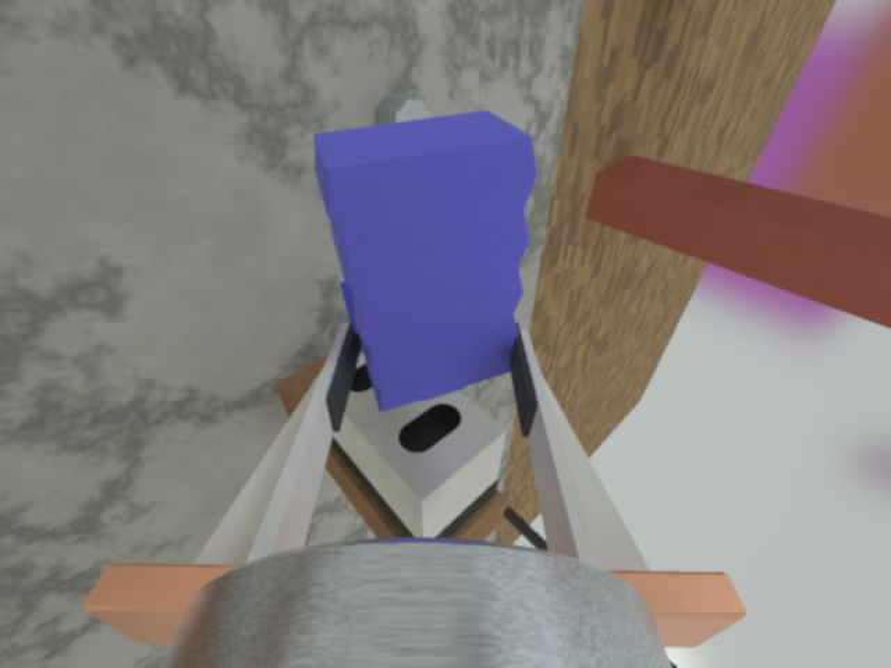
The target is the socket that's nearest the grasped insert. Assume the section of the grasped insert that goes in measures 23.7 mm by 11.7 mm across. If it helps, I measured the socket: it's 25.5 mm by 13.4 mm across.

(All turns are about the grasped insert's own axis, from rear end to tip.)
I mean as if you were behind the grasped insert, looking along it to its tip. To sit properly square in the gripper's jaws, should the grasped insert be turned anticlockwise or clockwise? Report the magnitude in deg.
Clockwise, 20°
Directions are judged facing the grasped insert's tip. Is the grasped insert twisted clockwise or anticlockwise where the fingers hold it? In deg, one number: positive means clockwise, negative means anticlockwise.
20
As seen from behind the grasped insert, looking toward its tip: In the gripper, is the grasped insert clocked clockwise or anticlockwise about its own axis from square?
Anticlockwise
